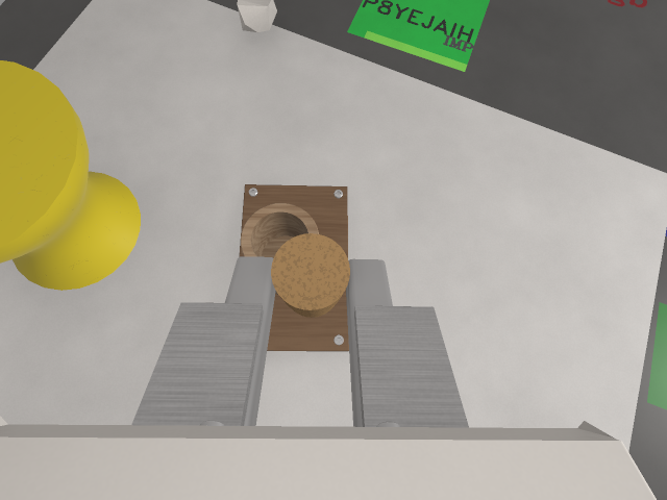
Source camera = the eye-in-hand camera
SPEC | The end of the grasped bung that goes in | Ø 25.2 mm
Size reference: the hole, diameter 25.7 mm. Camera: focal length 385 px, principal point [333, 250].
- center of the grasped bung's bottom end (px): [311, 290]
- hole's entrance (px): [280, 238]
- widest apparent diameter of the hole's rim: 58 px
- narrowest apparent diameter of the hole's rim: 54 px
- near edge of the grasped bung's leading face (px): [317, 316]
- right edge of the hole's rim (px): [308, 233]
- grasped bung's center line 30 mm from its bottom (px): [310, 272]
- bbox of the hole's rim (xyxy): [250, 212, 308, 266]
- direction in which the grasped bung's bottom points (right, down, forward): [-0.04, 0.30, 0.95]
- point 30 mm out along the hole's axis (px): [272, 212]
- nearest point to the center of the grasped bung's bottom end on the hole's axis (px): [279, 235]
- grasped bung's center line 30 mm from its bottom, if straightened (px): [310, 272]
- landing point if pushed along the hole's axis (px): [312, 291]

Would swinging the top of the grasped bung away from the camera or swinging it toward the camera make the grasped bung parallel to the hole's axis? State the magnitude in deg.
0°

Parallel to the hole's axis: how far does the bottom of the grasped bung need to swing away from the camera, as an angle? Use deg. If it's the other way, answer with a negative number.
0

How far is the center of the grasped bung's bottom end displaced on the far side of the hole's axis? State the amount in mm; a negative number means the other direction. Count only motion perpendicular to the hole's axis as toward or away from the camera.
-26.3

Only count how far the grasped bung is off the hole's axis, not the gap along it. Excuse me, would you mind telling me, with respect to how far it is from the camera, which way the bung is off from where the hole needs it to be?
Too near the camera
